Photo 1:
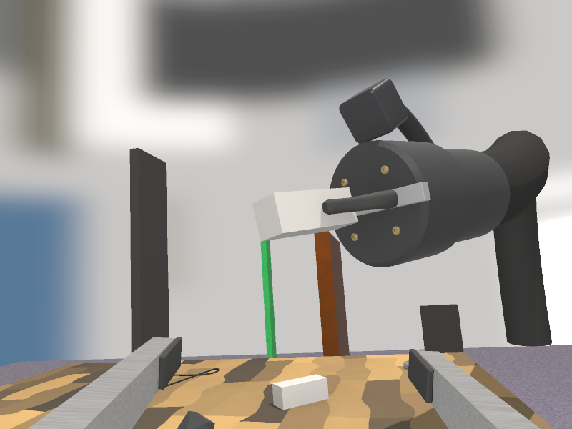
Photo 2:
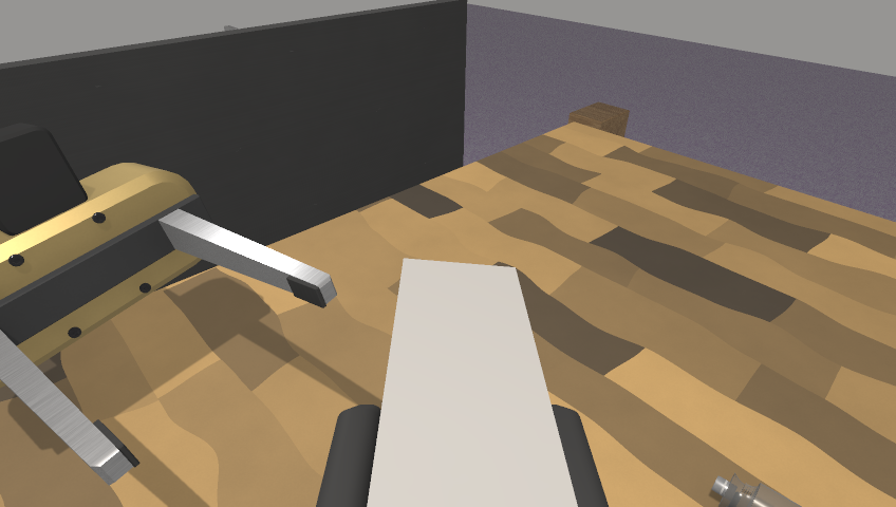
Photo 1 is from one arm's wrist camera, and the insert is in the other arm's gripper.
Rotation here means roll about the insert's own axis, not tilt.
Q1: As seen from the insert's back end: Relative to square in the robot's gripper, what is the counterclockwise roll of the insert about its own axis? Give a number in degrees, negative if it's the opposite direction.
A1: -5.4
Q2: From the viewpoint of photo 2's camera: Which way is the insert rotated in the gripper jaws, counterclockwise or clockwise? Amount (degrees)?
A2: clockwise, 5.4°
